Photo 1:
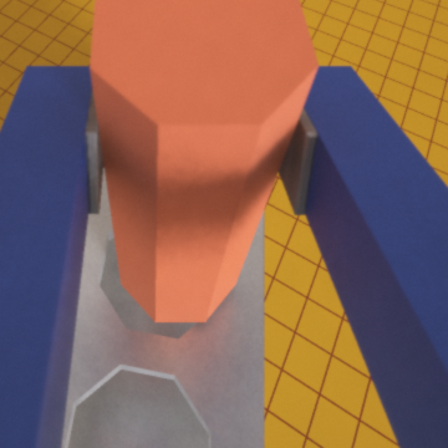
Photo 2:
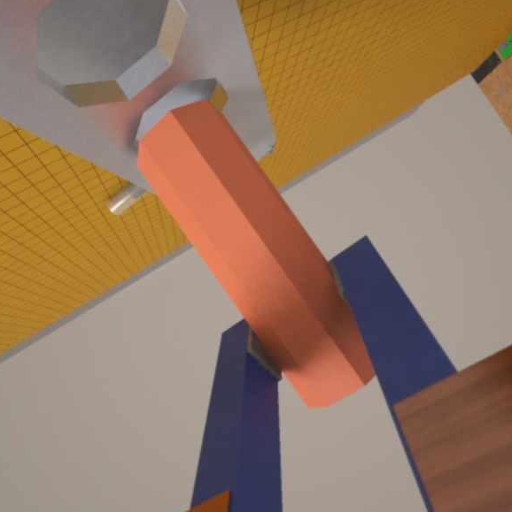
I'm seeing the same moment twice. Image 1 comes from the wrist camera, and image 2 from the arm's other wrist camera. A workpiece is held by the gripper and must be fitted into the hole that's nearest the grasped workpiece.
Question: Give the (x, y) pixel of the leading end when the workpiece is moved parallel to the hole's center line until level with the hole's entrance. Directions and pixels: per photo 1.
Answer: (176, 263)

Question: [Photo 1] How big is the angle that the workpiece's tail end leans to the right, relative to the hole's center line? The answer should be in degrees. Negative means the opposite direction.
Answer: -1

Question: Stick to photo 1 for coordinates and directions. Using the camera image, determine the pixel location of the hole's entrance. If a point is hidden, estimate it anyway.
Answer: (160, 267)

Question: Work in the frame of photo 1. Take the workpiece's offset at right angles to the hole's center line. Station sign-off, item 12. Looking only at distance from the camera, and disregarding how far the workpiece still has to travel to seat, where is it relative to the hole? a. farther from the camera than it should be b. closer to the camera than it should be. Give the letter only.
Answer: a

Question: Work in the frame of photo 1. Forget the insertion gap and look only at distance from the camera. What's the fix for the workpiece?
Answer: Move it toward the camera.

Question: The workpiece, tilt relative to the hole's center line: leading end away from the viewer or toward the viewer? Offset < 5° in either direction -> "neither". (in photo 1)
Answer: neither

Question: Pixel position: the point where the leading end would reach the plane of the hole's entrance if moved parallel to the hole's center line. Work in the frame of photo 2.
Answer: (174, 131)

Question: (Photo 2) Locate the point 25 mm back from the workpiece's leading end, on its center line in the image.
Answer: (225, 202)

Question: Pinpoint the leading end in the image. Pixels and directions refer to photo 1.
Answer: (176, 259)

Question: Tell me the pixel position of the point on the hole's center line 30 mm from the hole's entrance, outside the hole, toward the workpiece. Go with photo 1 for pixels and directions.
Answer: (164, 223)

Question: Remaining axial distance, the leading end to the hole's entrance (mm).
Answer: 3 mm

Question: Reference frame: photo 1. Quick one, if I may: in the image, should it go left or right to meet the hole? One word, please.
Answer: left

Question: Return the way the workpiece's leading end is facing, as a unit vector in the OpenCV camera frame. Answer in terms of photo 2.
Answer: [-0.58, -0.82, 0.01]

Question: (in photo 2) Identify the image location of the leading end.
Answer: (179, 138)

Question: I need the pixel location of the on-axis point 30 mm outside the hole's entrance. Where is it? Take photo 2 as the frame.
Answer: (237, 200)

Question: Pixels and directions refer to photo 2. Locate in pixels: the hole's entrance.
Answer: (182, 121)
